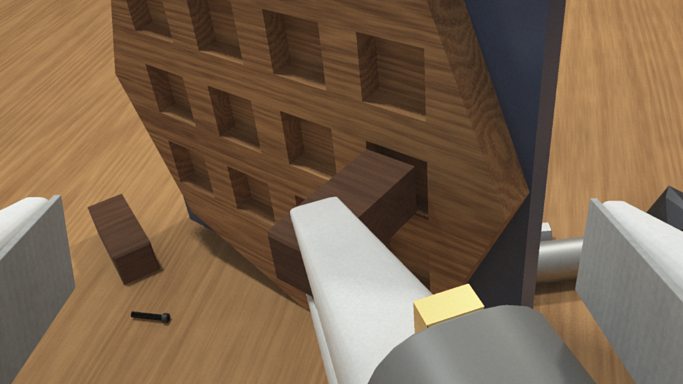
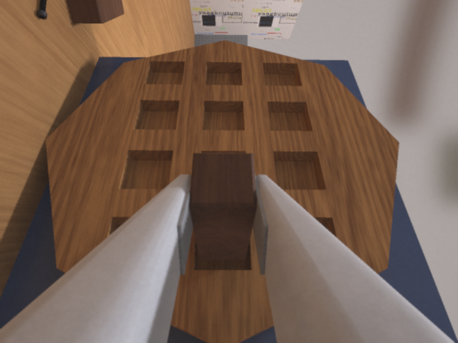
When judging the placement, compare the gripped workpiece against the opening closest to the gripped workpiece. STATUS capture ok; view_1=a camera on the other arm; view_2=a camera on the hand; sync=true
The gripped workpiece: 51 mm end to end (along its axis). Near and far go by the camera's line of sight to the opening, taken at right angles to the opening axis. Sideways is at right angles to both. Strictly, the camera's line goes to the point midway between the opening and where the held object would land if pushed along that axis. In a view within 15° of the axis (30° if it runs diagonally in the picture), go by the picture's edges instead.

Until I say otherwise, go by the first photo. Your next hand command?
It's lined up and straight, so push it straight in.
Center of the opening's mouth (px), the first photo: [397, 180]
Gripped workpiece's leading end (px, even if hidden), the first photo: [393, 179]
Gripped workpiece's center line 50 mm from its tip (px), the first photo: [295, 267]
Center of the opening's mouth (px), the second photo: [222, 242]
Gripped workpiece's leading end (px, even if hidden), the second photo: [222, 238]
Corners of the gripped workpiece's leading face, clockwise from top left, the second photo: [204, 220], [241, 220], [243, 258], [202, 258]
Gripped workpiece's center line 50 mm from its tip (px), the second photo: [223, 177]
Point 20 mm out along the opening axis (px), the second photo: [222, 223]
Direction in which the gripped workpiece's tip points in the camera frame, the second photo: [-0.02, 0.56, 0.83]
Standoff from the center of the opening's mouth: 0.2 mm
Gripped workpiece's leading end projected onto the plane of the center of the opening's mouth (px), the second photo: [222, 238]
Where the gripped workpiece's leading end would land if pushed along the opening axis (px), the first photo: [393, 179]

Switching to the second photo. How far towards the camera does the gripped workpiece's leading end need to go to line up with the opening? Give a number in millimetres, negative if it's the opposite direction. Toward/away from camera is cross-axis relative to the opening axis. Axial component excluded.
1.5

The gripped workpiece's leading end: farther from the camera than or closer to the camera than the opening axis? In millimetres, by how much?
Farther, 1.5 mm
